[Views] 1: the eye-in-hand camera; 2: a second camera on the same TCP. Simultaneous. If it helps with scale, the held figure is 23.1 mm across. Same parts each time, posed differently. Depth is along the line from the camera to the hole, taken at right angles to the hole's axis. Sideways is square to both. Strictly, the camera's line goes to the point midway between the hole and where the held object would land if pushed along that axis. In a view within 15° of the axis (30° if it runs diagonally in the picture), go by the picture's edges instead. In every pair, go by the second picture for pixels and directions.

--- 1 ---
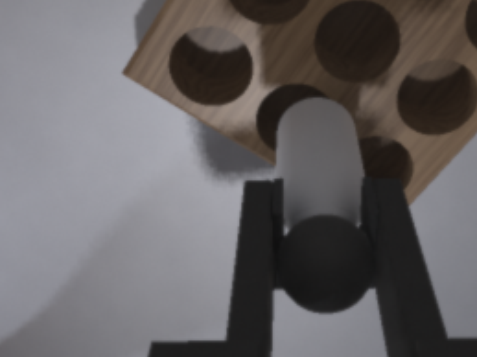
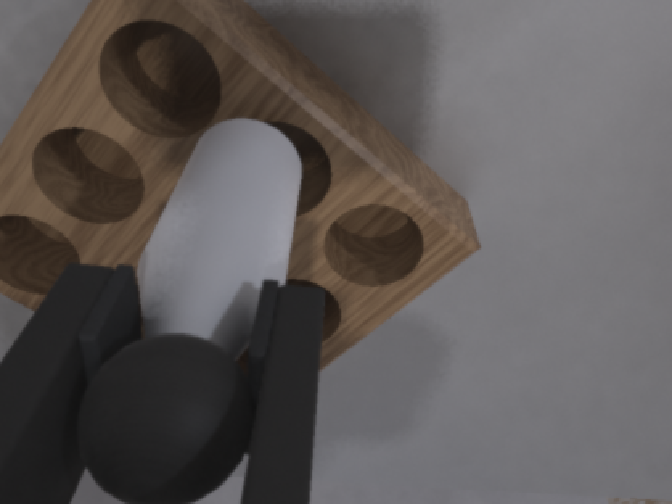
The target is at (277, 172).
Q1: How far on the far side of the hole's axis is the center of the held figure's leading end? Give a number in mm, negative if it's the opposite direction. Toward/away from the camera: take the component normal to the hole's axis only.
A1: -1
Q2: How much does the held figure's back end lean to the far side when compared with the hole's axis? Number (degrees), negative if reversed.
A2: 0.8
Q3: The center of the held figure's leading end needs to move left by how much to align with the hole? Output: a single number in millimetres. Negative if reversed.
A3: -6
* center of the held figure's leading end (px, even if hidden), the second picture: (248, 167)
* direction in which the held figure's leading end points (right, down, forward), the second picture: [-0.01, -0.59, 0.81]
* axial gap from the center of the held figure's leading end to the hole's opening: 4 mm

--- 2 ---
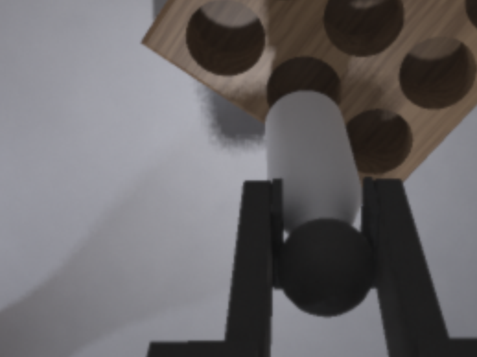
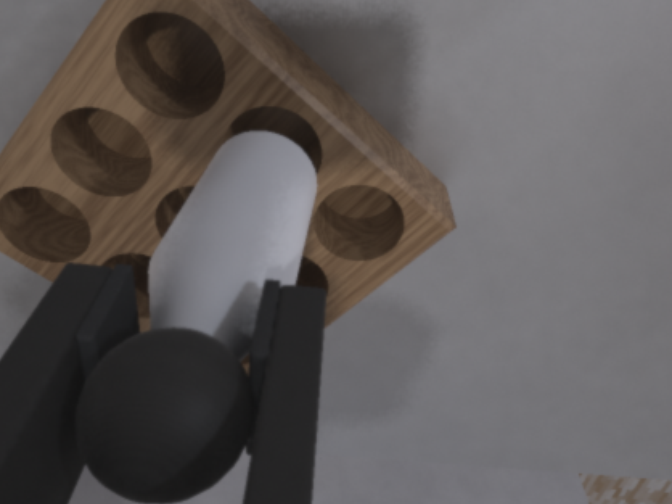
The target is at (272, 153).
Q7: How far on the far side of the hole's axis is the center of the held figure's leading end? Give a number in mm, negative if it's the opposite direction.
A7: -3
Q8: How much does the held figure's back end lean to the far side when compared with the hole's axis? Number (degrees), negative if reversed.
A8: -1.6
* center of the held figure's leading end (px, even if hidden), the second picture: (264, 180)
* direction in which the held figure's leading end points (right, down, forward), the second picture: [0.05, -0.54, 0.84]
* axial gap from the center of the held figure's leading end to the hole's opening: 19 mm

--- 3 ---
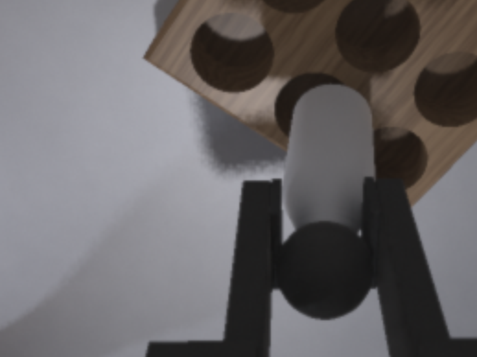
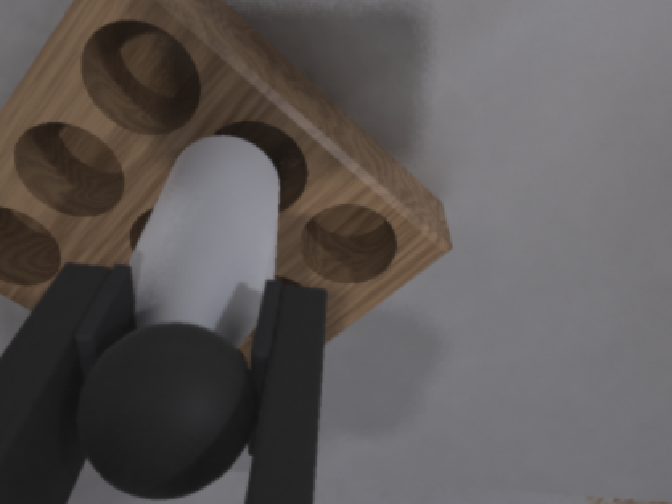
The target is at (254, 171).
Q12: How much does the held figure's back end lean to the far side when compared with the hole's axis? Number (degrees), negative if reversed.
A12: -6.0
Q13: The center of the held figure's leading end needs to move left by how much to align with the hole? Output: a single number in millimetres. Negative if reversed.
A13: -5
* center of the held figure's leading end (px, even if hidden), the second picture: (226, 185)
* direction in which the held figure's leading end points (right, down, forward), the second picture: [-0.09, -0.51, 0.86]
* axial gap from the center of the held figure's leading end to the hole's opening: 7 mm

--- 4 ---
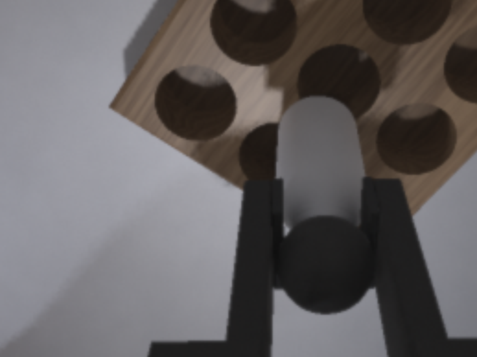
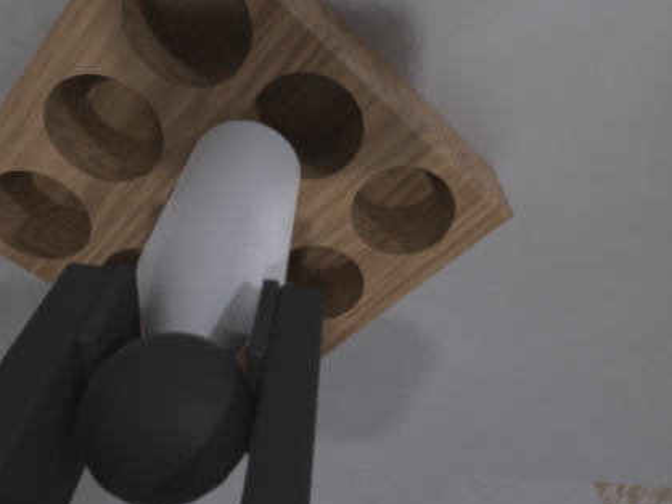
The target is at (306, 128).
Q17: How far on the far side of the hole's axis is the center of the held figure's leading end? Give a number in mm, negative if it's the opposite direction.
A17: 12
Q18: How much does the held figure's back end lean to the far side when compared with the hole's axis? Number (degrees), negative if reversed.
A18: 0.0
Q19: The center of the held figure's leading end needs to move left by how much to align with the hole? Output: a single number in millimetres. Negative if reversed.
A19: -10
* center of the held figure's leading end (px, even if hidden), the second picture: (246, 169)
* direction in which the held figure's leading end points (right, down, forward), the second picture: [-0.01, -0.58, 0.82]
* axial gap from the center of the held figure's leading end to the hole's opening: 2 mm

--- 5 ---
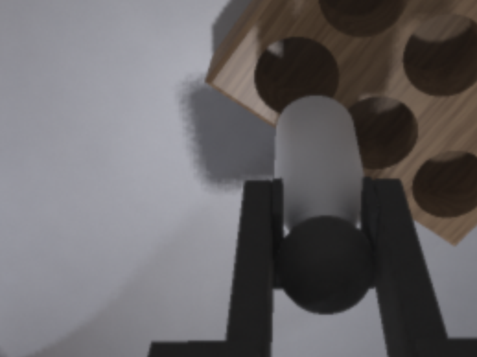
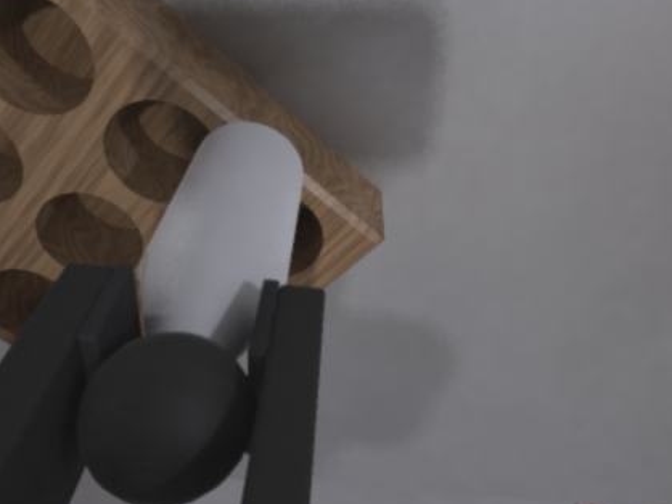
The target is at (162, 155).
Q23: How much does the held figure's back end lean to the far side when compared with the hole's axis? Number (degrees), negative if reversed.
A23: 0.0
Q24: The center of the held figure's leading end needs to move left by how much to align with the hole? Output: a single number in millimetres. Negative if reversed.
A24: 18
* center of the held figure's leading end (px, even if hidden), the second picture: (250, 171)
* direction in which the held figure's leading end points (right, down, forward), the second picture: [0.00, -0.57, 0.82]
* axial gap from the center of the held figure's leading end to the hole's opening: 0 mm

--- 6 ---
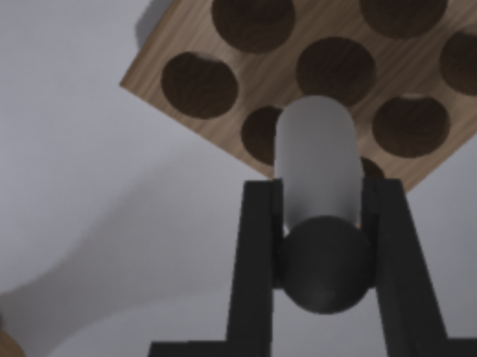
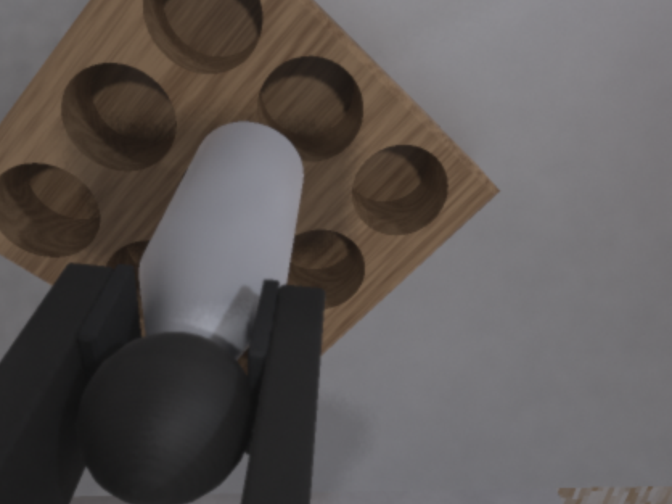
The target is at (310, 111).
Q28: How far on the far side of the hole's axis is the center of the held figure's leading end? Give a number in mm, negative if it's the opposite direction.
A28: 11
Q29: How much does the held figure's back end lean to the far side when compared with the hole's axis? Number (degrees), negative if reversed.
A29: 8.0
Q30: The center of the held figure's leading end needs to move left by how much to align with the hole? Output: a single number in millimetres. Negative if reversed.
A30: -13
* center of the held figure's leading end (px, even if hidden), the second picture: (250, 171)
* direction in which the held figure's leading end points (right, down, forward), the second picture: [0.00, -0.57, 0.82]
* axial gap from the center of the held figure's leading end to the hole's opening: 12 mm
